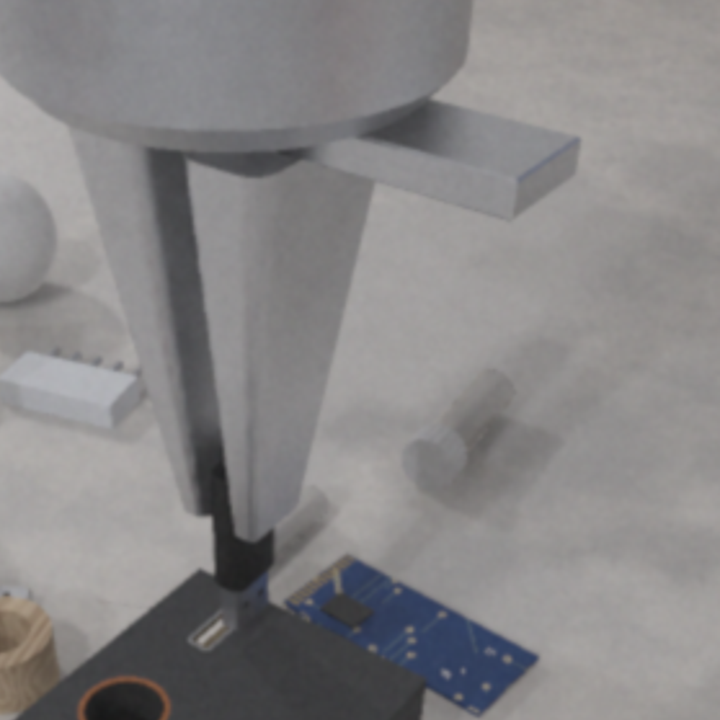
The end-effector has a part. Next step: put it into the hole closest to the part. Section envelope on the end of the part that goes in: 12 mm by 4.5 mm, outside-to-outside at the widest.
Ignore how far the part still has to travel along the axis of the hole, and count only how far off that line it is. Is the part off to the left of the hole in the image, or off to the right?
It's off to the right.
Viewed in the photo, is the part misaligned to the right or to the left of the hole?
Right
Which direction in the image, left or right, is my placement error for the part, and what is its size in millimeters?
Right, 6.8 mm
